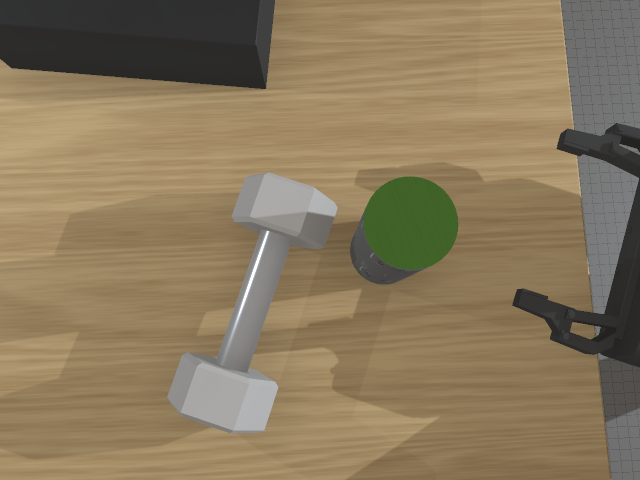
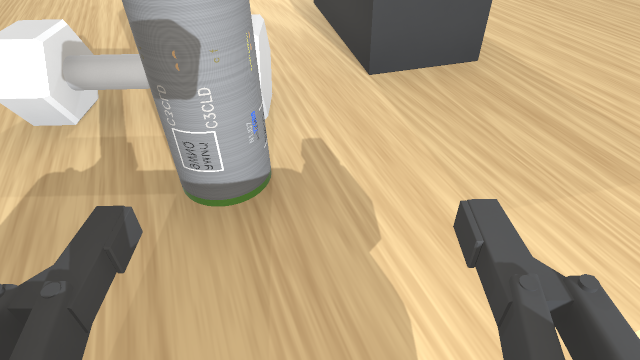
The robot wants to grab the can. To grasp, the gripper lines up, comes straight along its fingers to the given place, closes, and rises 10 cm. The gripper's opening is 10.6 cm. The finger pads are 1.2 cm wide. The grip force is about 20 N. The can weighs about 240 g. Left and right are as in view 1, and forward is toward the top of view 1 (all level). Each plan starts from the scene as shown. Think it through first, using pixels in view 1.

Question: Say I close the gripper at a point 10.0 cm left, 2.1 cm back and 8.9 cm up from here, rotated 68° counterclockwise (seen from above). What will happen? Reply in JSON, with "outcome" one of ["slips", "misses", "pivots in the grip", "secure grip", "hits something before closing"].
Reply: Open fingertips: (345, 163) and (499, 289)
Their height above the table: 14.7 cm
Way in: clear.
Between the pads: nothing. They close 0.7 cm to the side of it.
Answer: {"outcome": "misses"}

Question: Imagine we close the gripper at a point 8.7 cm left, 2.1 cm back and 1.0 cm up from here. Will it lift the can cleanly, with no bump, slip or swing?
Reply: Open fingertips: (395, 319) and (441, 171)
Their height above the table: 6.8 cm
Way in: clear.
The fingers overlap it by 1.0 cm from their tips.
They only catch its edge, so the first finger pushes it aside.
Answer: No.
